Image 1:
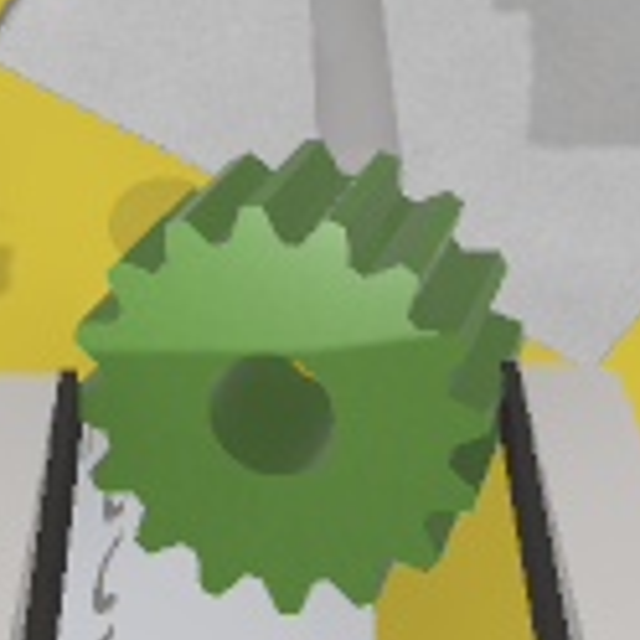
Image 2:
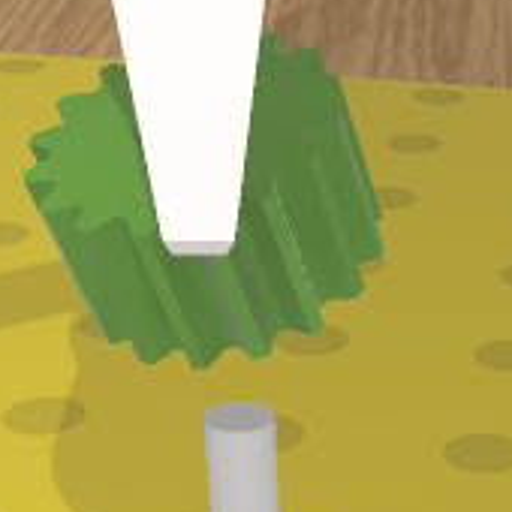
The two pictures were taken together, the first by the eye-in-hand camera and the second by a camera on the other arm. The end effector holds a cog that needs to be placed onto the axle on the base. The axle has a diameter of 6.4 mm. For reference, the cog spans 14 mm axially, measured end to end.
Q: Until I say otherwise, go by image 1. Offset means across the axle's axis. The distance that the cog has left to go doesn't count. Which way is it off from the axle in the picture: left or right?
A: Left

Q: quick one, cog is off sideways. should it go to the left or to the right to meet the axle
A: to the right

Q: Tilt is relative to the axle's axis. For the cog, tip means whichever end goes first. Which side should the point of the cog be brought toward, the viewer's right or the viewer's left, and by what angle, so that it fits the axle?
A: The viewer's left, 15°

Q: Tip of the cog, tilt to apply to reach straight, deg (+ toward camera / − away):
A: 16°

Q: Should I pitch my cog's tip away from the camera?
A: No.
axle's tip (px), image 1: (361, 184)
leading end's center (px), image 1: (329, 327)
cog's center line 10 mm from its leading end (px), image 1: (288, 387)
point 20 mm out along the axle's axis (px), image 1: (376, 353)
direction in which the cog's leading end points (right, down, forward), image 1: [0.29, -0.22, 0.93]
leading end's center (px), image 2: (236, 260)
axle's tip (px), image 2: (239, 416)
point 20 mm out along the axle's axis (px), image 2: (227, 208)
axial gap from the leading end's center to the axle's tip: 16 mm
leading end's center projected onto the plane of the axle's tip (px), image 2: (245, 431)
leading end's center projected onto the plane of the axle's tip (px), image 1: (322, 191)

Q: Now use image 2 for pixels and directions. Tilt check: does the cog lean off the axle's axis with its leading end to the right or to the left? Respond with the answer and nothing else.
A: right

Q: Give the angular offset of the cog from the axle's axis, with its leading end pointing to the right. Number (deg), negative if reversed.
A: 15

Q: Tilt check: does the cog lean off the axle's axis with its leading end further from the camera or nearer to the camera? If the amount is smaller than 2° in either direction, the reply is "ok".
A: further

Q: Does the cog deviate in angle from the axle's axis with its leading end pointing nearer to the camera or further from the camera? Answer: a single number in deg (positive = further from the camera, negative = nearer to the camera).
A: 16
